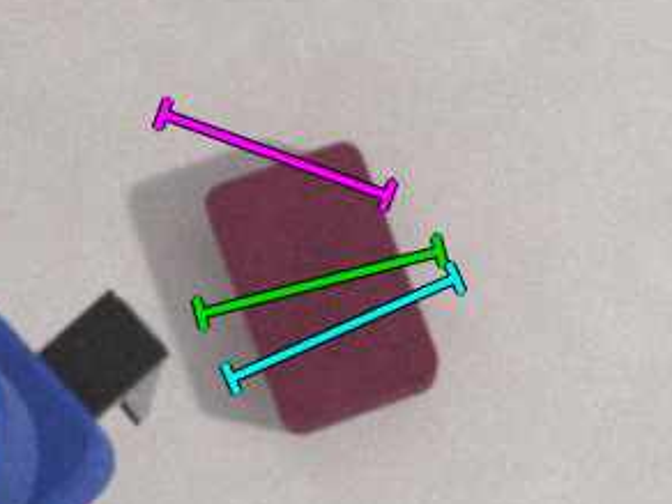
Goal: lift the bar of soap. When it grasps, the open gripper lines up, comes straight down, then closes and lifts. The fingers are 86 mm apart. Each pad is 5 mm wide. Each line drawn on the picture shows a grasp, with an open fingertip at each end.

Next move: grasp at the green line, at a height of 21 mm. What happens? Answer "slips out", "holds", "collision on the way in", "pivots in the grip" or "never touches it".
holds
